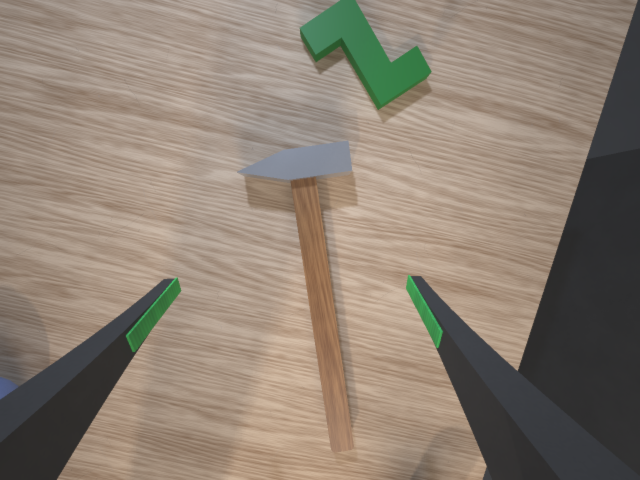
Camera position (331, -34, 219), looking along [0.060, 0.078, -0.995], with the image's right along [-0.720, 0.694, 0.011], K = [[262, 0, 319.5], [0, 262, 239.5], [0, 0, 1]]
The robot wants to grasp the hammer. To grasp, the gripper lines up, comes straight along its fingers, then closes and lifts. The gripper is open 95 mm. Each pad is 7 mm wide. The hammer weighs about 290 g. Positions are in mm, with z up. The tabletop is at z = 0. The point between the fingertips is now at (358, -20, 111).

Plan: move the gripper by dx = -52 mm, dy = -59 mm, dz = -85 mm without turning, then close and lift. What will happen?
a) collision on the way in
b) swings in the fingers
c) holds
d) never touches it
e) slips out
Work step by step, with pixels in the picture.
Open fingertips: (231, 144) and (364, 143)
Their height above the table: 26 mm
Way in: clear.
Between the pads: nothing. They close 3 mm short of it.
Answer: d

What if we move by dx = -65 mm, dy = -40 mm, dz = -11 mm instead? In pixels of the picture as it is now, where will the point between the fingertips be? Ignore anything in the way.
(337, 109)

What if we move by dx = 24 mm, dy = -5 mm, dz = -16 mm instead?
(253, 300)
